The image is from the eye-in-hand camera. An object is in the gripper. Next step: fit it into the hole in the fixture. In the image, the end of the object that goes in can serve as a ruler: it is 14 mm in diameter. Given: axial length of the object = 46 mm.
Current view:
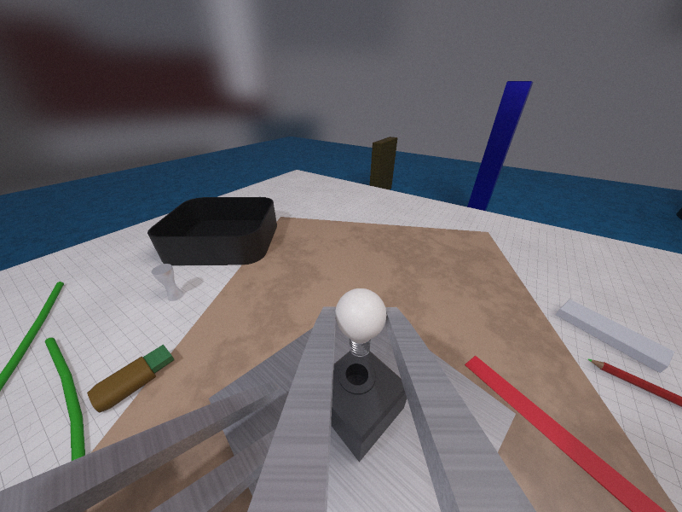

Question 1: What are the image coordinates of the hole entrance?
(357, 374)

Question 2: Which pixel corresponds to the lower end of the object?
(359, 348)

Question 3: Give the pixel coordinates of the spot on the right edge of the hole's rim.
(368, 375)

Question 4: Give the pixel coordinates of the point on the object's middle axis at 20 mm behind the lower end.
(360, 327)

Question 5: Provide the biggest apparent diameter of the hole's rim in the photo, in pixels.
23

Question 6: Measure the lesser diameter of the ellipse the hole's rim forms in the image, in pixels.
21

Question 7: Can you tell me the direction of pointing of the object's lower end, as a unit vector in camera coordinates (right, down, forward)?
[0.02, 0.83, 0.55]

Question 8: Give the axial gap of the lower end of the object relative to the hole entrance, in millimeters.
22

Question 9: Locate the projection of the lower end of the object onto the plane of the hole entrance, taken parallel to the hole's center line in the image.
(358, 367)

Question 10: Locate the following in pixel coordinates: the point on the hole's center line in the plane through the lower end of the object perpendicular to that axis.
(358, 355)

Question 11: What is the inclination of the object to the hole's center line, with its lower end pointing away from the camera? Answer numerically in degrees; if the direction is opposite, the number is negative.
-1

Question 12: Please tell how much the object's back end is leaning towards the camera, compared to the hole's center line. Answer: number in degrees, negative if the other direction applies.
-1

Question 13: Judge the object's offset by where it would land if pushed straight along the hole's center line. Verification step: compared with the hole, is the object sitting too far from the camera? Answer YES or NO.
YES

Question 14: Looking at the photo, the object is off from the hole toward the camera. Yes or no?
No
